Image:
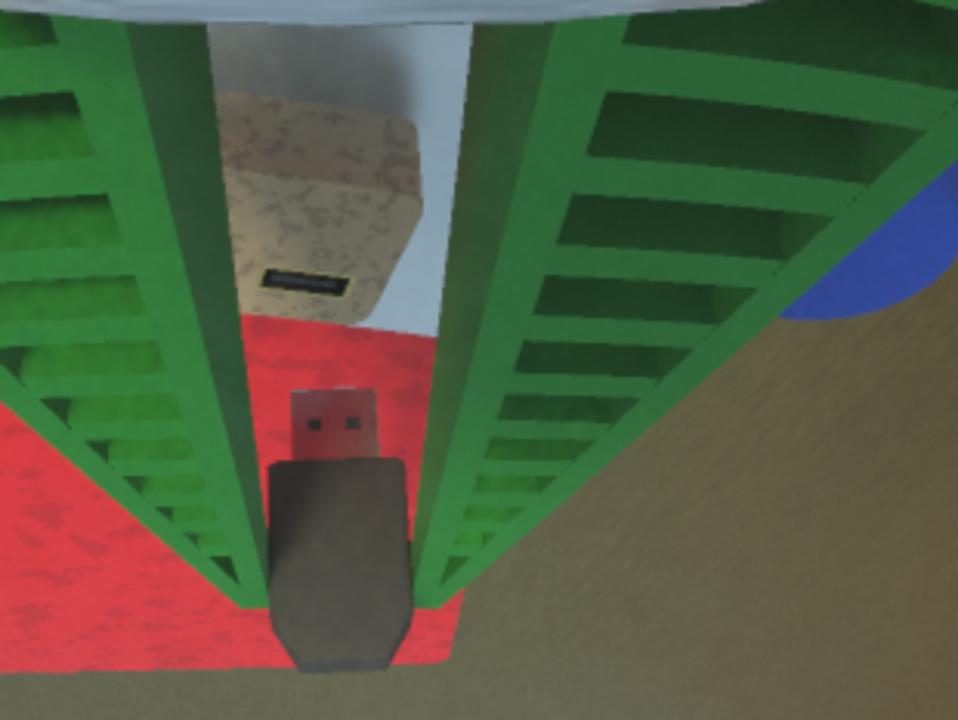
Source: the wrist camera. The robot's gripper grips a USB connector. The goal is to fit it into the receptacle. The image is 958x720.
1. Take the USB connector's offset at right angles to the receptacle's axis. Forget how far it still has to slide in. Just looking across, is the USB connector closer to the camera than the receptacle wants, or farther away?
farther away
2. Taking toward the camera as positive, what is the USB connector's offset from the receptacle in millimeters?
-3 mm
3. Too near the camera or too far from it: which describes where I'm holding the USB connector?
Too far from it.
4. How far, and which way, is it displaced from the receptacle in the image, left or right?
4 mm right
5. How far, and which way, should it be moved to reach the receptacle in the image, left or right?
4 mm left
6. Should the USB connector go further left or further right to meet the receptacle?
left
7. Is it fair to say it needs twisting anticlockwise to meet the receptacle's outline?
No
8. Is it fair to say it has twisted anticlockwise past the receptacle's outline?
Yes
